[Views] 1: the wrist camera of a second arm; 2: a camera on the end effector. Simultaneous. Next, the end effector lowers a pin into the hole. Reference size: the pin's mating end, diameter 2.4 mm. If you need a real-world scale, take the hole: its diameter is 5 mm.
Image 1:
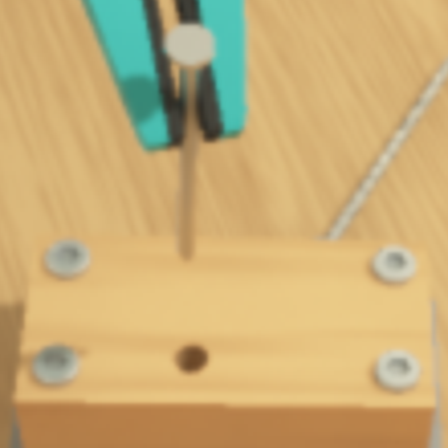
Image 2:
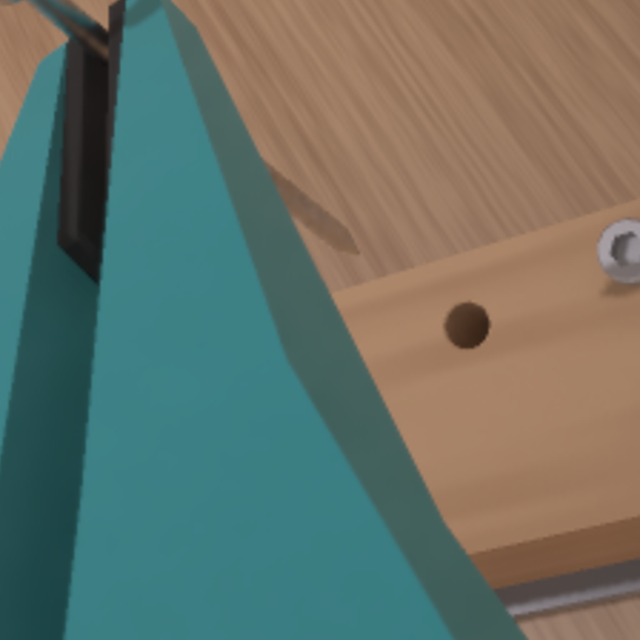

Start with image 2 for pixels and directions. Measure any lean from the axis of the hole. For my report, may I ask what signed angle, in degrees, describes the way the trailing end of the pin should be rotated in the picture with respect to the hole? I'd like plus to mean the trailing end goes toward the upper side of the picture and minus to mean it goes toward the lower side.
-6°
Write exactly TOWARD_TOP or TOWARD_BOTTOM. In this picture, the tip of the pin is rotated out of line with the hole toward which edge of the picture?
TOWARD_BOTTOM
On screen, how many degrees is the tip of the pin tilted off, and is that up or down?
6°, down
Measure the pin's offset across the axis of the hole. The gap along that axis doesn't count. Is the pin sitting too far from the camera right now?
Yes
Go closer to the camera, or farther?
Closer.
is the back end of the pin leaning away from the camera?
yes
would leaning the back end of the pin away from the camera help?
no
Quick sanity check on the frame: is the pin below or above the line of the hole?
Above
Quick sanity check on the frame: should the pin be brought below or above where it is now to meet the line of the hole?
Below
